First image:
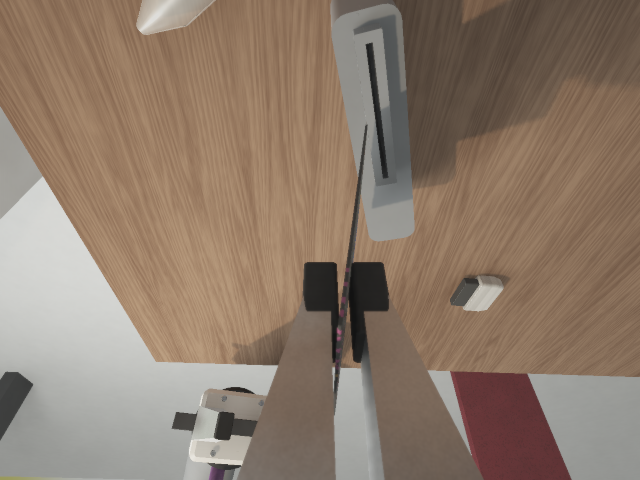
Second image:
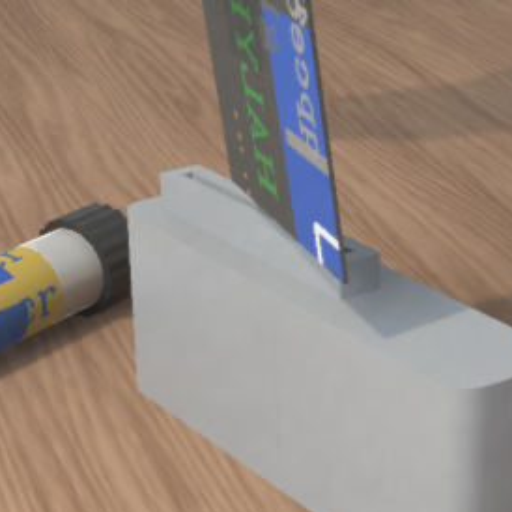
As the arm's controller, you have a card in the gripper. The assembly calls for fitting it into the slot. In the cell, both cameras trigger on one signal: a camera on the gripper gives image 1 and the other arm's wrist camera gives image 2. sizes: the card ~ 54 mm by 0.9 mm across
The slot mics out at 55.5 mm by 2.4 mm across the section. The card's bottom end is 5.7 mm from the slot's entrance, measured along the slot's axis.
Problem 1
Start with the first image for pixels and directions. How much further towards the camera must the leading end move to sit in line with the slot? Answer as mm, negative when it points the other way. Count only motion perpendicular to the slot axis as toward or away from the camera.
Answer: 23.6
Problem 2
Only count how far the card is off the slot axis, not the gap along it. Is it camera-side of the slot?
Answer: No.
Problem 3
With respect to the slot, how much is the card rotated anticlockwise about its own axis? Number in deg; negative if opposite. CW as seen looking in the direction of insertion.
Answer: -13
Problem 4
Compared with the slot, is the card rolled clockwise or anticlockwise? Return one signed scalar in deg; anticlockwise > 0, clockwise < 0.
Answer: -13
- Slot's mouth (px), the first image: (378, 120)
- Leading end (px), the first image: (360, 183)
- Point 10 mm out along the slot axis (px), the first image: (381, 132)
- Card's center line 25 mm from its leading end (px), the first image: (355, 222)
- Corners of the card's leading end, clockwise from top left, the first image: (365, 127), (367, 127), (357, 226), (355, 226)
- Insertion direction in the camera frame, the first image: [0.01, -0.70, 0.71]
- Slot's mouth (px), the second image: (263, 210)
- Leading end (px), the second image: (286, 229)
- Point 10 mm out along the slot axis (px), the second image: (262, 160)
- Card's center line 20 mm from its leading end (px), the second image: (269, 122)
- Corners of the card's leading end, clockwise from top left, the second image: (234, 183), (238, 182), (345, 280), (340, 282)
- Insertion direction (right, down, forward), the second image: [0.02, 0.89, 0.46]
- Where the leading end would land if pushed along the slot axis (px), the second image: (286, 259)
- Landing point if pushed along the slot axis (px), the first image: (359, 175)
